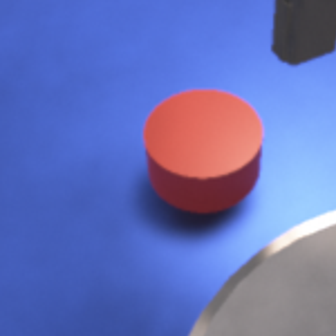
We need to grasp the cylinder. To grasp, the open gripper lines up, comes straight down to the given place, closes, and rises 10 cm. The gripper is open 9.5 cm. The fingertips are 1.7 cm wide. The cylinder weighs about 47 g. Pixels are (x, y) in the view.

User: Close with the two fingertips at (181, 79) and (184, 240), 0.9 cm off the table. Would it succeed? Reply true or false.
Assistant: true
